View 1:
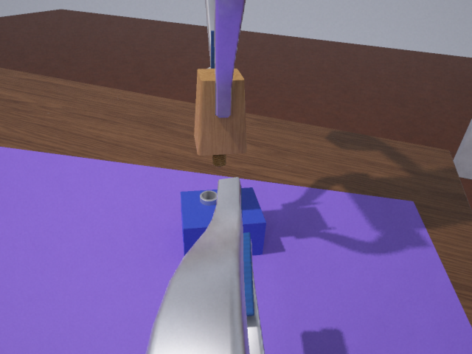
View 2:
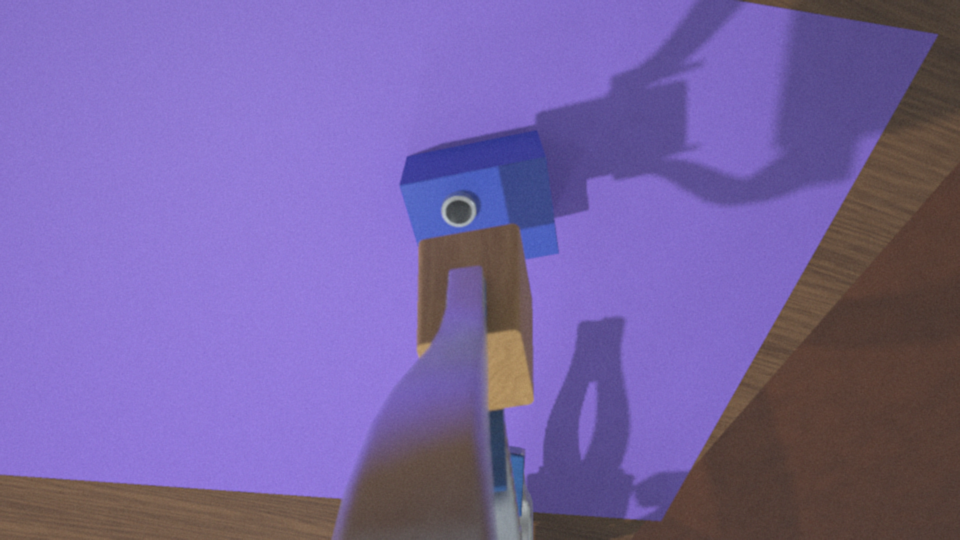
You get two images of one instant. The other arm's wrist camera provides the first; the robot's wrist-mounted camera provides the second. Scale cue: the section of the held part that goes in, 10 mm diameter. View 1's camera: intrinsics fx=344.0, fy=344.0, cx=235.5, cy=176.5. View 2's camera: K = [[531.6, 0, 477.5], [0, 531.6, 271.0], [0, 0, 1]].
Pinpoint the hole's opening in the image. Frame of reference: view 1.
(209, 195)
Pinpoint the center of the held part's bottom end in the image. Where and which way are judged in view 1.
(219, 164)
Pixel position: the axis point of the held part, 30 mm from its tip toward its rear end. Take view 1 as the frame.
(219, 124)
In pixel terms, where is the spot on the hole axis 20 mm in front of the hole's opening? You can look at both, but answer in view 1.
(209, 172)
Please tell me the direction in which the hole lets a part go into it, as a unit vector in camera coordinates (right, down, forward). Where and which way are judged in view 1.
[-0.05, 0.84, 0.53]
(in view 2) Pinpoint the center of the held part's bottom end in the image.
(477, 248)
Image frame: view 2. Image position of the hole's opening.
(458, 212)
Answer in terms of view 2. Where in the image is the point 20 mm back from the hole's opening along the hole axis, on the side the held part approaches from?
(458, 236)
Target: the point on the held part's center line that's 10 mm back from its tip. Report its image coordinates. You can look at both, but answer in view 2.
(477, 263)
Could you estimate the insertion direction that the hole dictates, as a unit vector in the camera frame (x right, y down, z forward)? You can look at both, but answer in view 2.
[-0.02, -0.55, 0.84]
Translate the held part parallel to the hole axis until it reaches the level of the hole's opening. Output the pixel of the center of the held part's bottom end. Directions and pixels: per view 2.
(476, 212)
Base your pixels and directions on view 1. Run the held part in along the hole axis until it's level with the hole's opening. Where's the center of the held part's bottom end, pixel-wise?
(218, 196)
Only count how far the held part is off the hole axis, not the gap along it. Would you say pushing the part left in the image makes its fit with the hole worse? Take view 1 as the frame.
No
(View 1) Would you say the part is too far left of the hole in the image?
No
